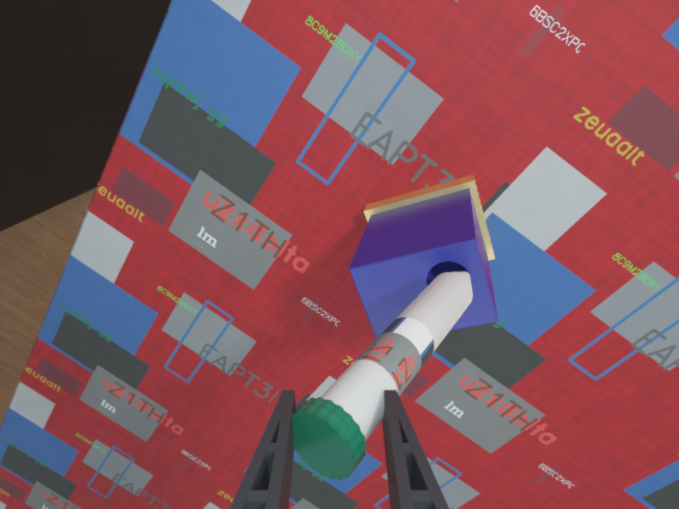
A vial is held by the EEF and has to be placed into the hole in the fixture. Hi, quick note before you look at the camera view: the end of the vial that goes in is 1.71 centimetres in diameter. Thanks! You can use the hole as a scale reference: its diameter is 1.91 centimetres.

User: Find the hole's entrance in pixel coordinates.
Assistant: (448, 280)

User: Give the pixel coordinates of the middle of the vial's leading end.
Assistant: (465, 276)

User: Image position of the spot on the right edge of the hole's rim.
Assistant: (470, 280)

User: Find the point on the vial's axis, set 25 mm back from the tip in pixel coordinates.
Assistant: (443, 302)

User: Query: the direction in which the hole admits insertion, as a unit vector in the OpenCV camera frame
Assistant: [0.21, -0.43, 0.88]

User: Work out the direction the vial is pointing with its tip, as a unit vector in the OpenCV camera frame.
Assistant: [0.55, -0.37, 0.75]

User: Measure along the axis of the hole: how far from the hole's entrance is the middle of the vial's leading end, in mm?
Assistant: 2.1 mm

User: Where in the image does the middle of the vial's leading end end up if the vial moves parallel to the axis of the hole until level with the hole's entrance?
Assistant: (465, 273)

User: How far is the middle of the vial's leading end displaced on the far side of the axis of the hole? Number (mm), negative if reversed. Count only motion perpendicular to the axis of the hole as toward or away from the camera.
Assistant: -3.3

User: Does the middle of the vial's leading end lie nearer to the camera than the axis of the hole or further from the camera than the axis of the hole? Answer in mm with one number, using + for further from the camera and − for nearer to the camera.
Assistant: -3.3

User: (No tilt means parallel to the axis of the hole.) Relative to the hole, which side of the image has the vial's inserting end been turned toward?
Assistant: Right

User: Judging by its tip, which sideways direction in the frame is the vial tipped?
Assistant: Right

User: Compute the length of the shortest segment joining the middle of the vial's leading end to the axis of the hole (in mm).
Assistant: 8.0 mm
